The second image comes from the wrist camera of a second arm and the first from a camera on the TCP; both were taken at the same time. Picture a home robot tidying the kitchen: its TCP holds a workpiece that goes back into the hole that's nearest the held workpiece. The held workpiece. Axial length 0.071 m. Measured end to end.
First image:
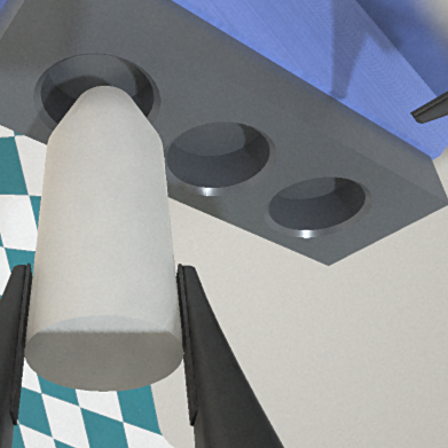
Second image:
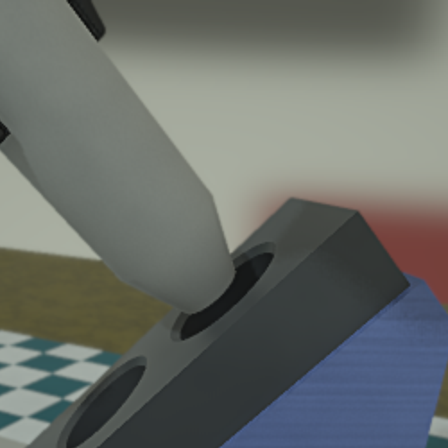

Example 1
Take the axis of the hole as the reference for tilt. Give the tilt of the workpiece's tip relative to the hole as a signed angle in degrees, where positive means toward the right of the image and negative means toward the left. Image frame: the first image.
-2°
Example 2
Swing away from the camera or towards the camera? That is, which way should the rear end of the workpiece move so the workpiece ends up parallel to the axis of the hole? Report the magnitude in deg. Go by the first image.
Away, 6°
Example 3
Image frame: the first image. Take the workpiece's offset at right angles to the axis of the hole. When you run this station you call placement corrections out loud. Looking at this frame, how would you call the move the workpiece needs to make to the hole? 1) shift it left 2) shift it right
1
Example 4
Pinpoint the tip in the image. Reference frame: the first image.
(105, 110)
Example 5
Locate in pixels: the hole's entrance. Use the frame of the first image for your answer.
(97, 103)
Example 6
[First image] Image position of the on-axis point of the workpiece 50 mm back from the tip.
(104, 262)
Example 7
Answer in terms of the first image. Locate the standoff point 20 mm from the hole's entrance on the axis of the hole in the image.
(93, 159)
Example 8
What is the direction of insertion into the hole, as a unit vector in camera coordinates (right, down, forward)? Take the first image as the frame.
[0.03, -0.78, 0.62]
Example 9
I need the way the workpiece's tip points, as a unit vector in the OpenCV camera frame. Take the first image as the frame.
[0.00, -0.71, 0.70]
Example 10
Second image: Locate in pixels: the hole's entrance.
(220, 291)
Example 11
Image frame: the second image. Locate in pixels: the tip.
(209, 290)
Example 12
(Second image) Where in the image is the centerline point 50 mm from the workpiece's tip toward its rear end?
(61, 114)
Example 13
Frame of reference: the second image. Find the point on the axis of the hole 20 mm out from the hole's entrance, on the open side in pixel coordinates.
(166, 230)
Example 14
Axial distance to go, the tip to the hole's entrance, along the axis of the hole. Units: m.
0.0026 m
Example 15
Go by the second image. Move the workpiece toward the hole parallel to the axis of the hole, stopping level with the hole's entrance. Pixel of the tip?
(215, 297)
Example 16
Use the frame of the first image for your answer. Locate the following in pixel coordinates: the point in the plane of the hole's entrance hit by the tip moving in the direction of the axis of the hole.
(105, 103)
